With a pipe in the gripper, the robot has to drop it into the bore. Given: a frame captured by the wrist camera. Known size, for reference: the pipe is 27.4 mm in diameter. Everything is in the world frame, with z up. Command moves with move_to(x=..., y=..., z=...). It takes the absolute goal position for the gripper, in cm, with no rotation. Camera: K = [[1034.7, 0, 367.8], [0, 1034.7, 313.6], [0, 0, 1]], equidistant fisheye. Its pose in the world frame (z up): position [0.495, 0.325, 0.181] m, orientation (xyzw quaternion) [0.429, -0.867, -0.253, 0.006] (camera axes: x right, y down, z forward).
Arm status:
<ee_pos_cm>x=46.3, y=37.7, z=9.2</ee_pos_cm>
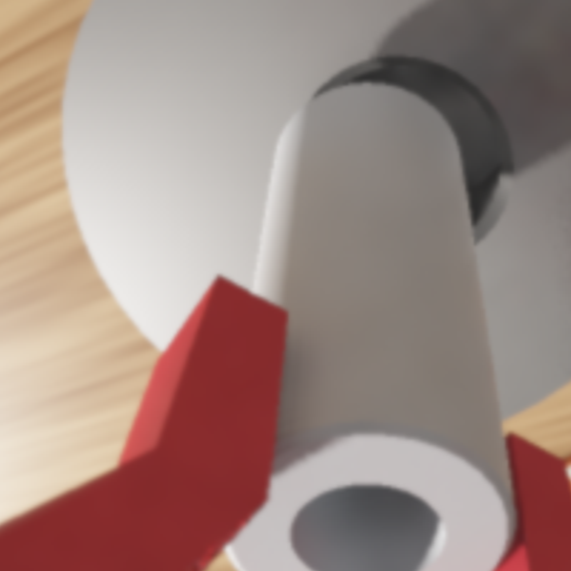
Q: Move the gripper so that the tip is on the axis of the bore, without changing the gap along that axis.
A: move_to(x=46.0, y=37.4, z=9.2)
